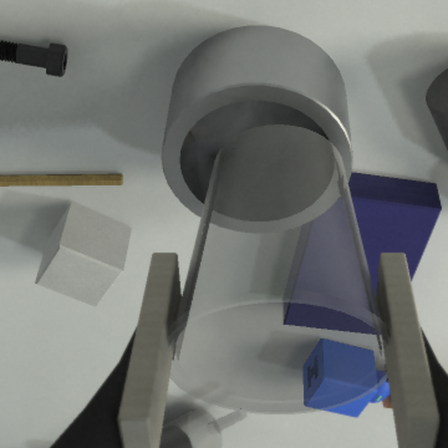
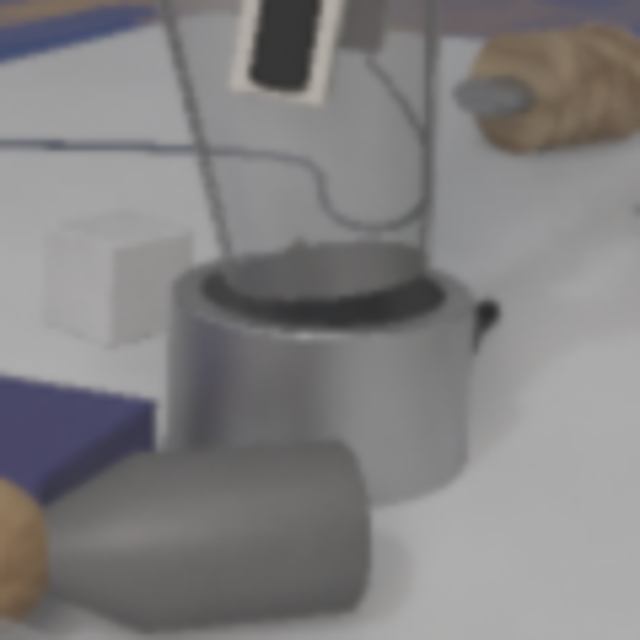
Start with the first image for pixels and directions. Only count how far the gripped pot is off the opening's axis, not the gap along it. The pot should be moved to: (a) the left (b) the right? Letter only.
a
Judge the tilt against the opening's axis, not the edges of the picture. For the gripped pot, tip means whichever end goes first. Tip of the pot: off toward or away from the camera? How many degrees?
Toward, 8°
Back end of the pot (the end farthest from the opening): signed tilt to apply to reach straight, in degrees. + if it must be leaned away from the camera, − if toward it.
-8°
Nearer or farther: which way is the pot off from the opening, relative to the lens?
Nearer
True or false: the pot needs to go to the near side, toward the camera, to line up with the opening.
False
